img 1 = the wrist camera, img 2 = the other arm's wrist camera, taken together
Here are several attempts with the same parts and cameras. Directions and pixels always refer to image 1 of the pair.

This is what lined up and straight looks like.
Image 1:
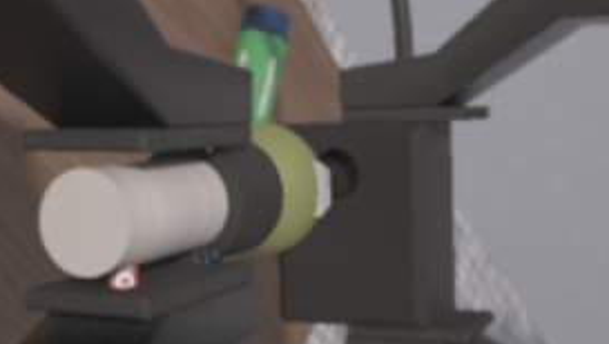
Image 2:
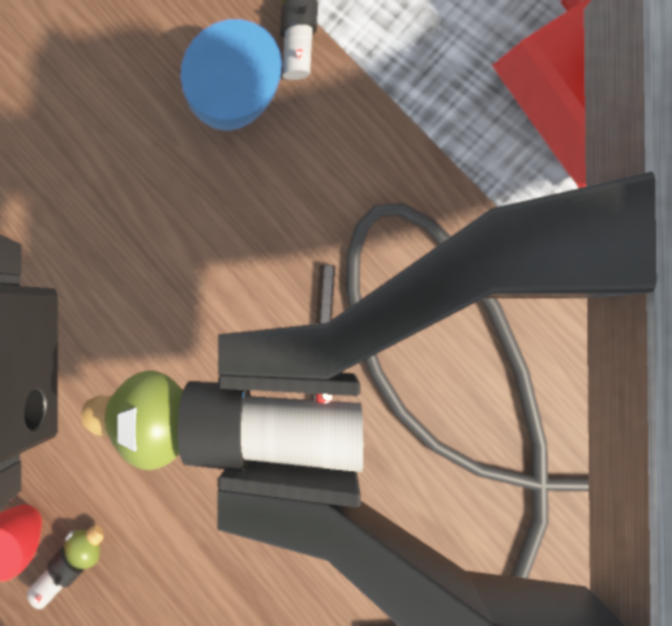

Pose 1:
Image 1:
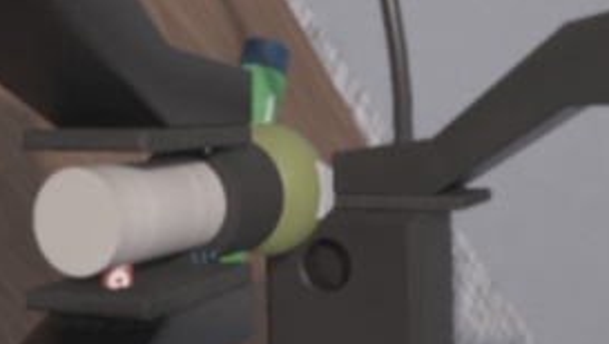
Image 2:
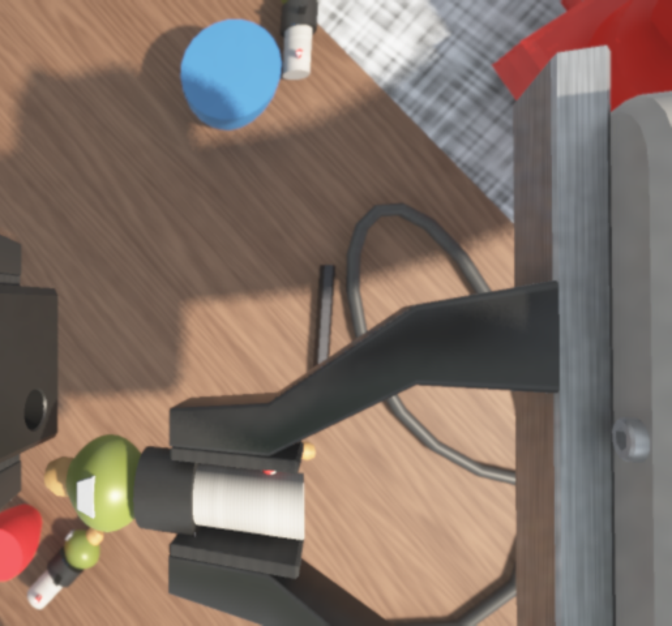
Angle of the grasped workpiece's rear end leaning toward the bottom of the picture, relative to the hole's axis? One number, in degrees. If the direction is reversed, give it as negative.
-1
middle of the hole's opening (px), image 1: (325, 265)

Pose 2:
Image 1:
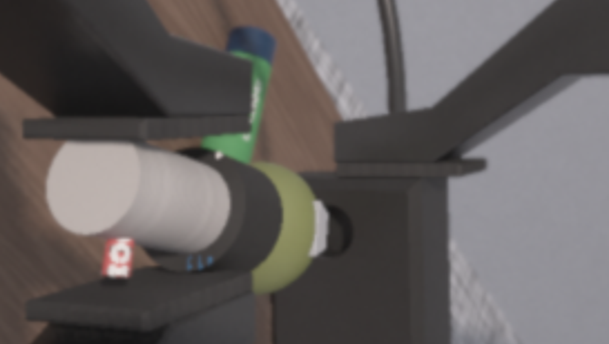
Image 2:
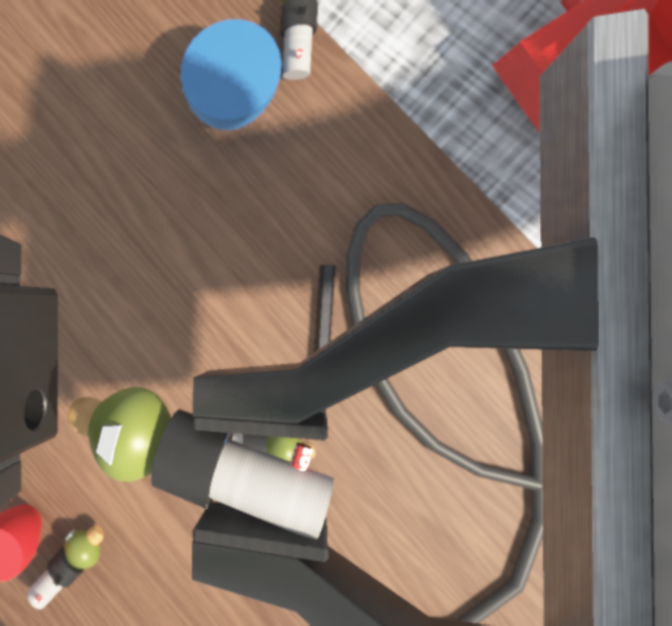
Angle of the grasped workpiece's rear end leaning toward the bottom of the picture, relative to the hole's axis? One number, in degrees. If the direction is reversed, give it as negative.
-14
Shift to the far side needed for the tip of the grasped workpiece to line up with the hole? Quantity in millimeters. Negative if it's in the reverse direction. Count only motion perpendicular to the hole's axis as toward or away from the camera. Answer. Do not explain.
-1.6
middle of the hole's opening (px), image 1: (327, 231)
